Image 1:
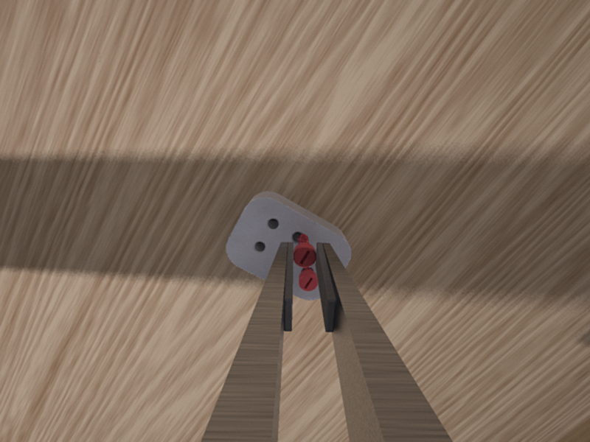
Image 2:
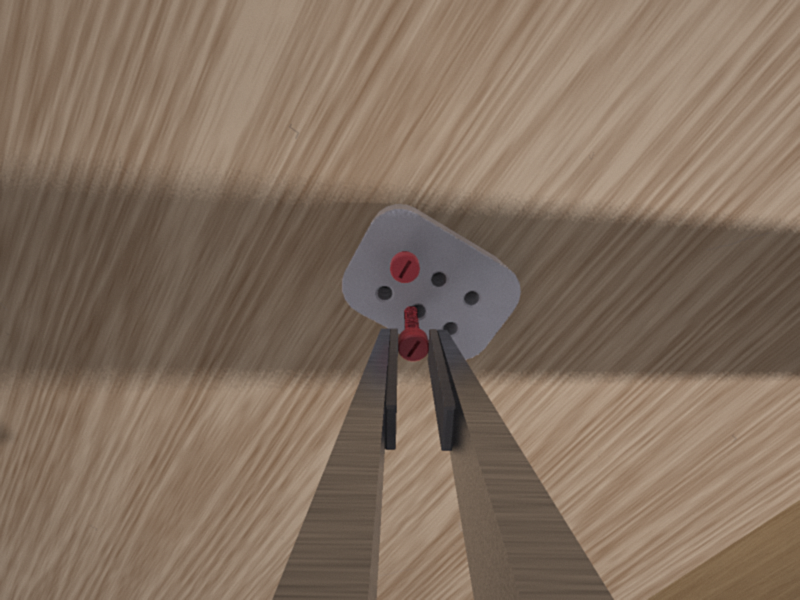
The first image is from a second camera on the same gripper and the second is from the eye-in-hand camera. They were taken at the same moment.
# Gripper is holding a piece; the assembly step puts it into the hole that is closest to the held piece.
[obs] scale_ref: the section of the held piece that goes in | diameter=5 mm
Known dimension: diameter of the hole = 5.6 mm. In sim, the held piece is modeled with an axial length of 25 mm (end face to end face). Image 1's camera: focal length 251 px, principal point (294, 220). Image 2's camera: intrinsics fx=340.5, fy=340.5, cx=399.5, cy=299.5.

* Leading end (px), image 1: (303, 238)
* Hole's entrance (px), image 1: (297, 237)
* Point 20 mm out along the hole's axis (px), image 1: (298, 254)
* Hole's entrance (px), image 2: (418, 311)
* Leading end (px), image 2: (410, 311)
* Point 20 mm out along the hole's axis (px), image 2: (421, 337)
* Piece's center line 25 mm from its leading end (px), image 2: (413, 348)
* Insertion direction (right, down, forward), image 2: [0.00, -0.36, 0.93]
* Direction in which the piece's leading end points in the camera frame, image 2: [0.00, -0.41, 0.91]
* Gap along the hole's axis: 0 mm
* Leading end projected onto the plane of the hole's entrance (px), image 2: (410, 311)
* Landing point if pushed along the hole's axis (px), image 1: (303, 238)
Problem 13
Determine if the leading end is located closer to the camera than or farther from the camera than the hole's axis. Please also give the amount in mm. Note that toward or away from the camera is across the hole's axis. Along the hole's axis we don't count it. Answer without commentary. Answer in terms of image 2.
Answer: 0 mm
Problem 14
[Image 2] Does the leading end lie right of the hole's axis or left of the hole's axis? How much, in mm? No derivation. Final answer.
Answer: Left, 3 mm
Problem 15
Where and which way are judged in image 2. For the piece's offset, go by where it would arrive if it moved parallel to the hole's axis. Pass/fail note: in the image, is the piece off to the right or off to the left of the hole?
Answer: Off to the left
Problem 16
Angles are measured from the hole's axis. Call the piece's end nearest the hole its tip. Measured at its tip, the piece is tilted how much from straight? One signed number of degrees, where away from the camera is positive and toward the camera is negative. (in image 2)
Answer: -3°
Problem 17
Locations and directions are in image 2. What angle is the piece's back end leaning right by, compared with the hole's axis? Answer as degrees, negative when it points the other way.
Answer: 0
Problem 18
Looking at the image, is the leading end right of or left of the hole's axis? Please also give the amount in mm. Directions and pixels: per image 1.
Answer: Right, 3 mm
